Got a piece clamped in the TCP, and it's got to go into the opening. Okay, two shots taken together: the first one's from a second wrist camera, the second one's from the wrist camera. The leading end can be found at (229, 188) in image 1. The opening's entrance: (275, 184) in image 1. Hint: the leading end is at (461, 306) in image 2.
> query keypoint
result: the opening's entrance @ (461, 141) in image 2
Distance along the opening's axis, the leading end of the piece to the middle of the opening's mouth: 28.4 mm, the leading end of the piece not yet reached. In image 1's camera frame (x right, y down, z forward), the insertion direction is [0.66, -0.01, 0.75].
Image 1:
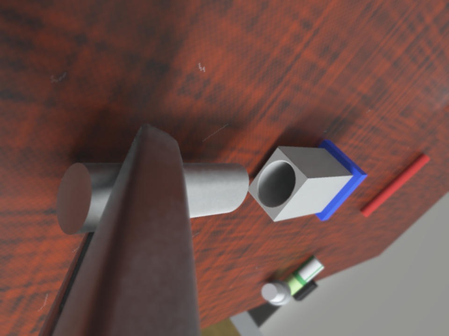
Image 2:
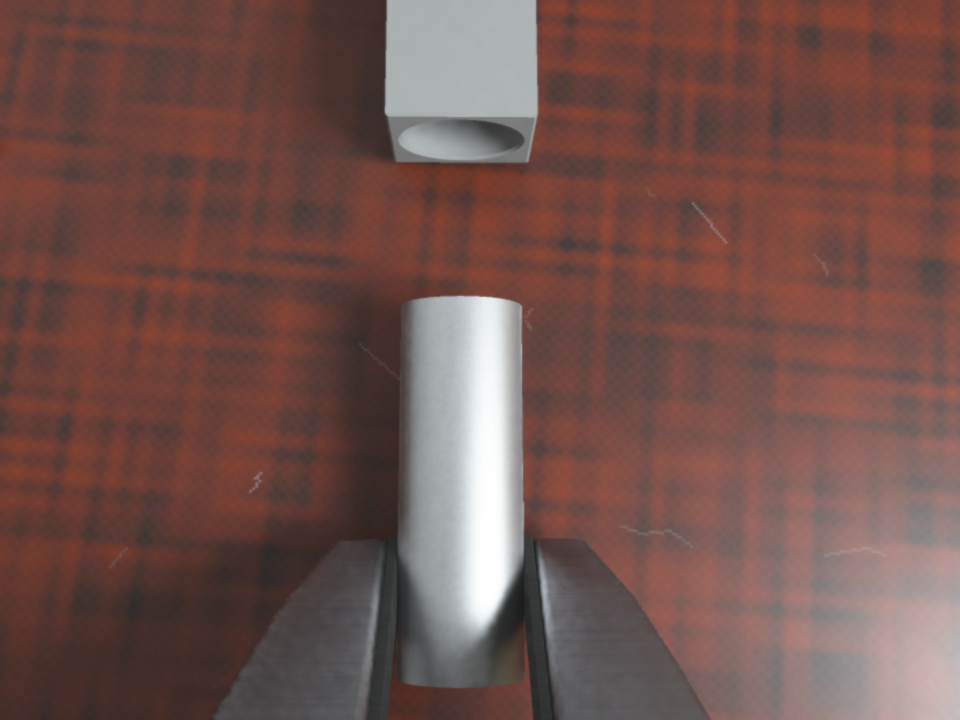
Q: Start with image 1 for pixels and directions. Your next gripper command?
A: It's lined up and straight, so slide it straight in.
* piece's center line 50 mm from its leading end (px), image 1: (98, 197)
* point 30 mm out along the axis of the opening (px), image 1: (226, 188)
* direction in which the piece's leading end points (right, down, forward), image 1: [0.66, 0.00, 0.75]
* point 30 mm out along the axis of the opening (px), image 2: (461, 316)
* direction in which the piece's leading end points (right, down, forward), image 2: [0.00, -0.99, 0.17]
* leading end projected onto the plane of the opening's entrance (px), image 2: (461, 140)
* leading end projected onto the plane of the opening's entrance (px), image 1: (275, 184)
